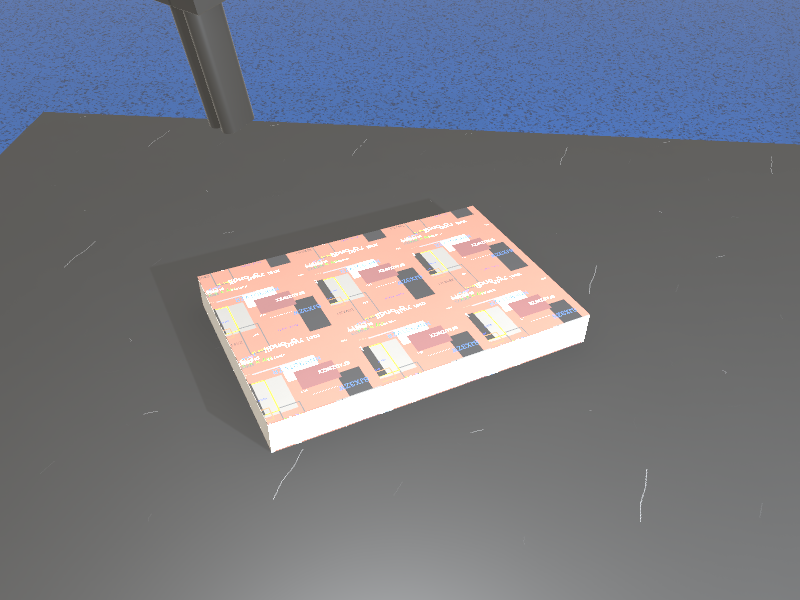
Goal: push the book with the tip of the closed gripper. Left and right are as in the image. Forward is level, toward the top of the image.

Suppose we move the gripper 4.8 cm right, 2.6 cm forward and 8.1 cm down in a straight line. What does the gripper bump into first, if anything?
Nothing
